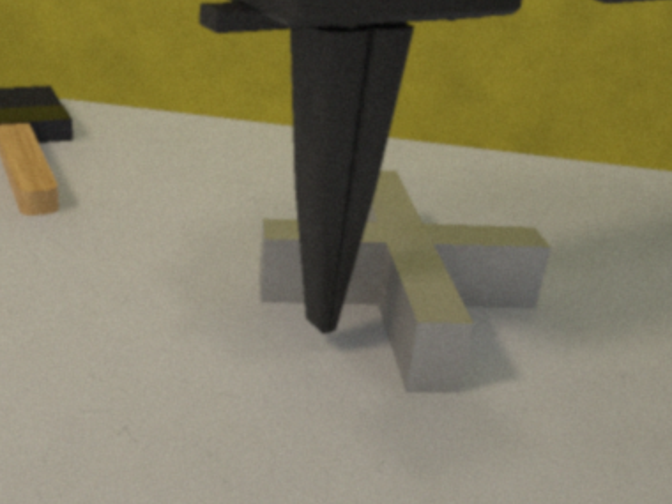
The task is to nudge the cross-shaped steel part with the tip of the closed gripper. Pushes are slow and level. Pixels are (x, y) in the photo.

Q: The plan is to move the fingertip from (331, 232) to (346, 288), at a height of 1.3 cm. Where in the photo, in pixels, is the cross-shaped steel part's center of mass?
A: (400, 264)

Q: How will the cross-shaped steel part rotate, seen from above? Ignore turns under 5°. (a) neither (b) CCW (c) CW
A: b
